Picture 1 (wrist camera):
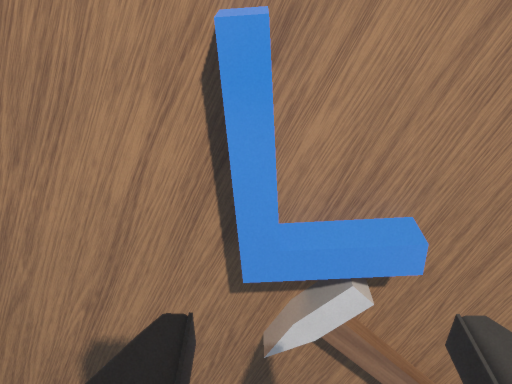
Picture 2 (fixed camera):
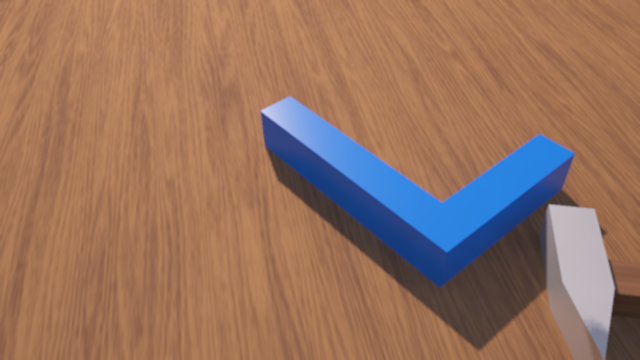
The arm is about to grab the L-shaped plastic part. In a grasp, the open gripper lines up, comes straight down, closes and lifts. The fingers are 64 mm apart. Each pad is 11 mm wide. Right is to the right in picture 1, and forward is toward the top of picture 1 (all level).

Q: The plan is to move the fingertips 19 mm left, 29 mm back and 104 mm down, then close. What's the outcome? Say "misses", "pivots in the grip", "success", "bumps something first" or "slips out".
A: success
